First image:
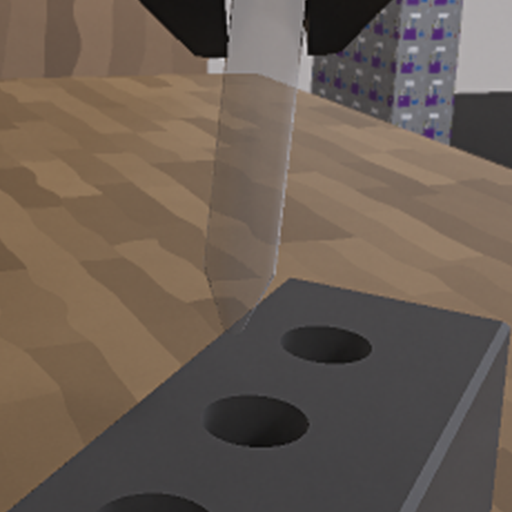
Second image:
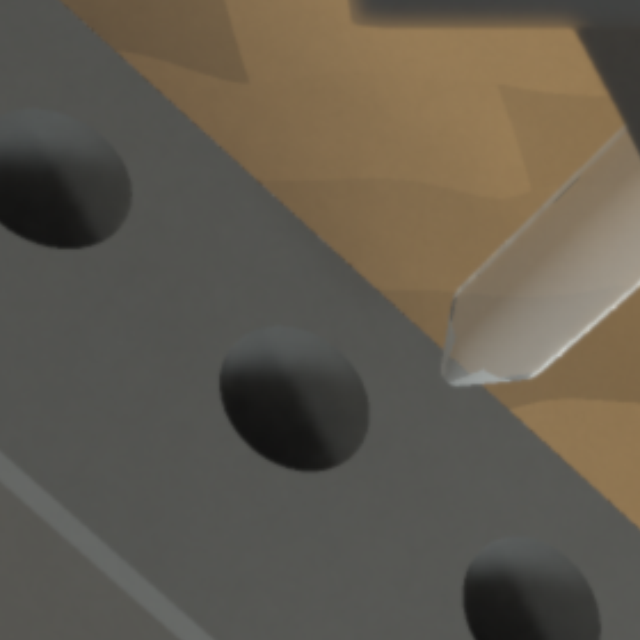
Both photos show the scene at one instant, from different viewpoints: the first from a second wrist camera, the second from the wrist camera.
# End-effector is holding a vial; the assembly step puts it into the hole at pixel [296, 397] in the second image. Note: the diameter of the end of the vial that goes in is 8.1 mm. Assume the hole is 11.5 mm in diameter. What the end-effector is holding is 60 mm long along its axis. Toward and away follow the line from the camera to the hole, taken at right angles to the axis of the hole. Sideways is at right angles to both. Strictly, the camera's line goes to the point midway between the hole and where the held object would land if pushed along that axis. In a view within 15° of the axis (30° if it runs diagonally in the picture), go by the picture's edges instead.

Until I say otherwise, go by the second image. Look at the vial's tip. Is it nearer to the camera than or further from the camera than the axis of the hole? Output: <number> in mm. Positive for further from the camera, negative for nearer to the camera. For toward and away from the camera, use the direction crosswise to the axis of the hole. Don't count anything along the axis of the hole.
6.5
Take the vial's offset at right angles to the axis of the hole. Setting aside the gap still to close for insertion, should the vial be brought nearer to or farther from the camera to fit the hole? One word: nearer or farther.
nearer
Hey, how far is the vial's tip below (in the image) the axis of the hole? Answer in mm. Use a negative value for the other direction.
6.6
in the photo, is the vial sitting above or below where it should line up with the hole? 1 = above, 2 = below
2
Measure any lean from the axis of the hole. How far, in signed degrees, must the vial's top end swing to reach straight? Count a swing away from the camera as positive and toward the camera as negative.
+3°
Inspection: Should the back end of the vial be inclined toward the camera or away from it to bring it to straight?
The back end should be inclined 3° away from the camera.
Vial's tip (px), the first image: (232, 330)
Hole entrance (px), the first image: (254, 420)
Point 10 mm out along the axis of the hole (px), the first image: (261, 330)
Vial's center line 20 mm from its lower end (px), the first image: (251, 160)
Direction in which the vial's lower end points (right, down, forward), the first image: [-0.11, 0.98, 0.17]
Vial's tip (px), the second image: (453, 372)
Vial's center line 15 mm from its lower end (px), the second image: (559, 275)
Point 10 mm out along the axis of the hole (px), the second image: (360, 330)
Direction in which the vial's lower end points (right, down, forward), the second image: [-0.56, 0.50, 0.67]
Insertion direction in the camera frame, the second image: [-0.57, 0.52, 0.63]
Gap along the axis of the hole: 6.1 mm
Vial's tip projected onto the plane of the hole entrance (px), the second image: (412, 411)
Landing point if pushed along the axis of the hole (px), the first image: (229, 381)
